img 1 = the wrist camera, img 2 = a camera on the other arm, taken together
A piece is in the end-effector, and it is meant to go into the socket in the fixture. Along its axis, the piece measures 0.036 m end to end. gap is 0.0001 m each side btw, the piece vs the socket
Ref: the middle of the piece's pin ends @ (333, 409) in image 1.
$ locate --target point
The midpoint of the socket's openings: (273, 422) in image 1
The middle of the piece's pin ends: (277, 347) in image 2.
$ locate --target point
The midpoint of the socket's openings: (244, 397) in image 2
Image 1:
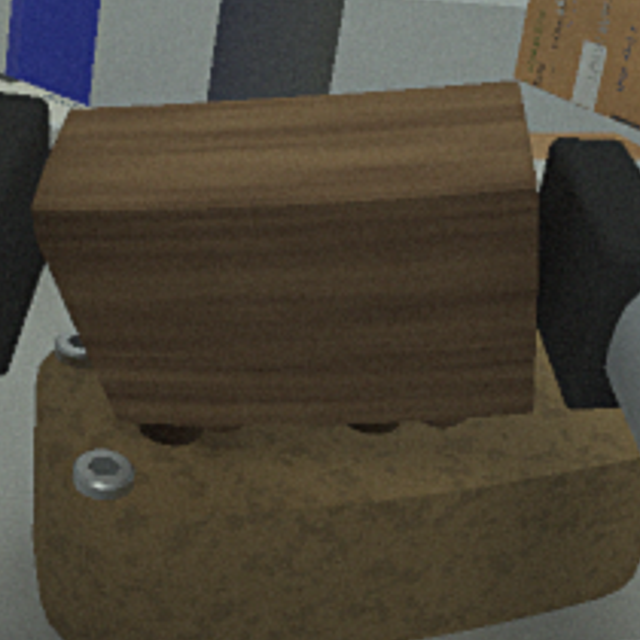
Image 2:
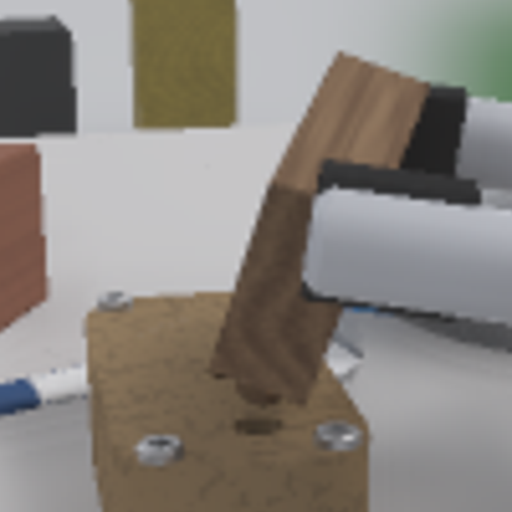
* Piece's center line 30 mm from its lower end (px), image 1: (288, 200)
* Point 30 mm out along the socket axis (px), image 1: (315, 175)
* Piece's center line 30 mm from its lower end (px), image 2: (341, 168)
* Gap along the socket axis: 6 mm
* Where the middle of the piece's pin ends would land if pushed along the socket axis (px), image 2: (277, 385)
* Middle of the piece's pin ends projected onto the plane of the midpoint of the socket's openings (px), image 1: (325, 450)
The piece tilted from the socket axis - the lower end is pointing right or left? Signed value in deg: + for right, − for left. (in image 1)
14
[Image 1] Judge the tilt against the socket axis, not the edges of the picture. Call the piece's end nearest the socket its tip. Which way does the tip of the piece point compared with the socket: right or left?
Right
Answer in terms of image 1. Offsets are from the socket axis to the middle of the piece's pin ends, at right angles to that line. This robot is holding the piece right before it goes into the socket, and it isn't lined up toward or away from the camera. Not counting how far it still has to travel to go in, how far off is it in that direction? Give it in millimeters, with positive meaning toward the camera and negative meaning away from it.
+3 mm
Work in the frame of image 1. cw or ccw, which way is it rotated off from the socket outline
cw
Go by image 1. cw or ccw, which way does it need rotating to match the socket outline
ccw
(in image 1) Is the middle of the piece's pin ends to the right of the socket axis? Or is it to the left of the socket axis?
Right
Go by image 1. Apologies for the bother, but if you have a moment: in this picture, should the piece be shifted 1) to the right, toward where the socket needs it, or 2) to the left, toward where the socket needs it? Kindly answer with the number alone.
2
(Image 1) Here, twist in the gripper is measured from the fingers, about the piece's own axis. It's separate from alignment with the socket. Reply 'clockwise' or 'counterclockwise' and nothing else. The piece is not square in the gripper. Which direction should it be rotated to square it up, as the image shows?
counterclockwise
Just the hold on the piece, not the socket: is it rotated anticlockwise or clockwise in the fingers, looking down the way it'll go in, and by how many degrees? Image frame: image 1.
Clockwise, 5°
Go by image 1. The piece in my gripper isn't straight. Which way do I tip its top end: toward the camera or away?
Away from the camera.
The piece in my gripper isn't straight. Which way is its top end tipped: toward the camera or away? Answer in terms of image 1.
Toward the camera.
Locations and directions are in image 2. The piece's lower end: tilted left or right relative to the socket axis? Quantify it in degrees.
Left, 16°
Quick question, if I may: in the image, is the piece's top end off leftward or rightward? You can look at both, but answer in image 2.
It is off 16° rightward.
